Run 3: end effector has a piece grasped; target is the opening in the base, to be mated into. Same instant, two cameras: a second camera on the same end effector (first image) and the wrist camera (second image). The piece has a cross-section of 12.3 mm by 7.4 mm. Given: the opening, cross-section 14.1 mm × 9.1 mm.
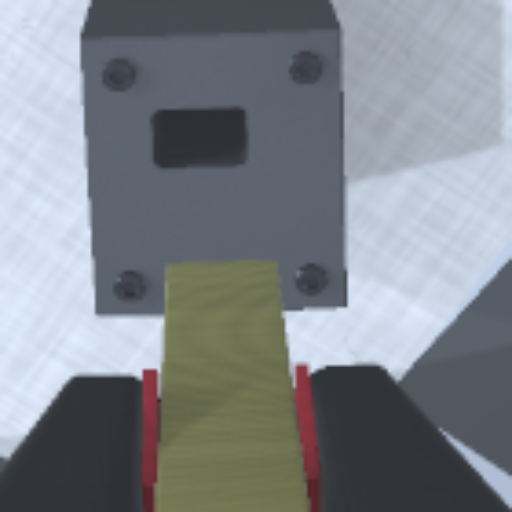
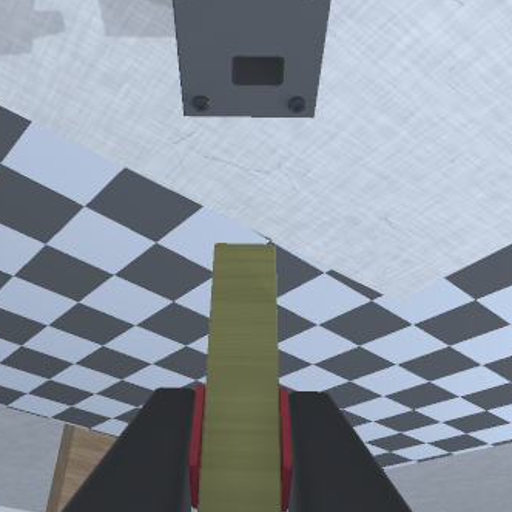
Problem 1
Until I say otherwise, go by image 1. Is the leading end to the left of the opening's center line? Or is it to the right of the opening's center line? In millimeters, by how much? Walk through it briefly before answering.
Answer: Leading end at (222, 289), opening at (200, 138)
Gap along the axis ≈ 59.9 mm
Pushed straight in, it lands at (216, 131)
Its miss has a component of 15.9 px to the right
Scale that way ≈ 6.76 px/mm
Offset = 15.9 / 6.76 = 2.4 mm
Answer: 2.4 mm right
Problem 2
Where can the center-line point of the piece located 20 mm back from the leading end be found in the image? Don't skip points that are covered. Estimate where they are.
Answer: (225, 365)
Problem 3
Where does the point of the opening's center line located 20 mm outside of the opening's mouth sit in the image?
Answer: (200, 183)
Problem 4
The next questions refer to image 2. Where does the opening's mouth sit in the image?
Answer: (257, 71)
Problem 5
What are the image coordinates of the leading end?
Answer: (244, 253)
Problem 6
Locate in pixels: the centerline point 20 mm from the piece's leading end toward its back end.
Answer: (242, 341)
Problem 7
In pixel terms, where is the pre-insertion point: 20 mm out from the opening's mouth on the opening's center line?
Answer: (257, 120)
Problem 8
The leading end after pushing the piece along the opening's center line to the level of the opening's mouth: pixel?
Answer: (248, 75)
